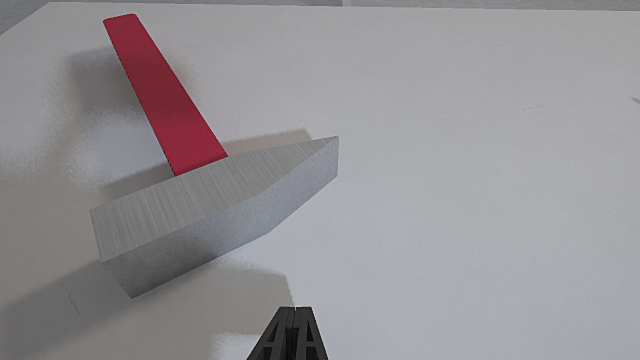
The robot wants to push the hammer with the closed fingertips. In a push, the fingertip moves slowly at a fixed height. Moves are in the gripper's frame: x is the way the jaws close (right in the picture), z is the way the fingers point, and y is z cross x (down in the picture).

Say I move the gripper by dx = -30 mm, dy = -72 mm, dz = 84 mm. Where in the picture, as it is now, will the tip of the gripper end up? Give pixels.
(253, 144)

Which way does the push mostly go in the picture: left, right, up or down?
up

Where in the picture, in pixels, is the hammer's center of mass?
(206, 191)

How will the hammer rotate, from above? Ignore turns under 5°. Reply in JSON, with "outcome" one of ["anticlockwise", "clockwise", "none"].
{"outcome": "anticlockwise"}
